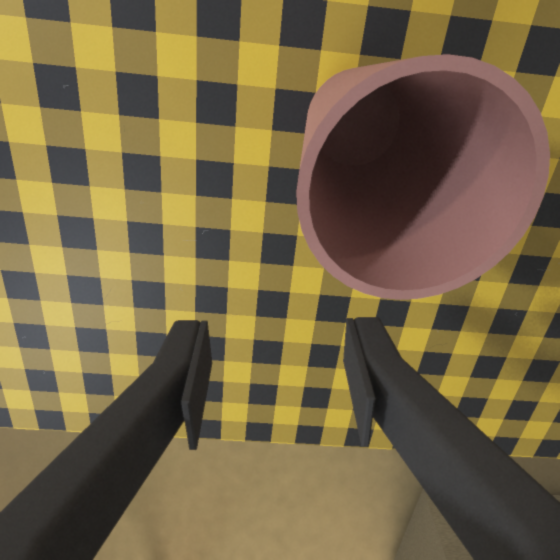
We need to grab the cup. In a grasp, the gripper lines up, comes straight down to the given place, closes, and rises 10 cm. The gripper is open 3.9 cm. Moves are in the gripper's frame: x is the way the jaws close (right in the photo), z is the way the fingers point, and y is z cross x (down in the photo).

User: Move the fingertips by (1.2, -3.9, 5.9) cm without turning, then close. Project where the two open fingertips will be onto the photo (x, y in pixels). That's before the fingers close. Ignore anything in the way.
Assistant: (252, 156) and (359, 154)

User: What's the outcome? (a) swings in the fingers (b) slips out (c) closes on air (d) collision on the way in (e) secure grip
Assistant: e

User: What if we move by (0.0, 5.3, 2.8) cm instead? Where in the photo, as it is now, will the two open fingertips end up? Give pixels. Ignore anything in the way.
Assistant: (230, 402) and (326, 401)

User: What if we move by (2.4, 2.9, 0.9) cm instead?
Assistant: (291, 392) and (406, 390)

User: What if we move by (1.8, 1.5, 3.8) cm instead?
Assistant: (273, 312) and (375, 310)

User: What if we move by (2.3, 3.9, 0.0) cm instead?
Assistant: (288, 433) and (404, 431)
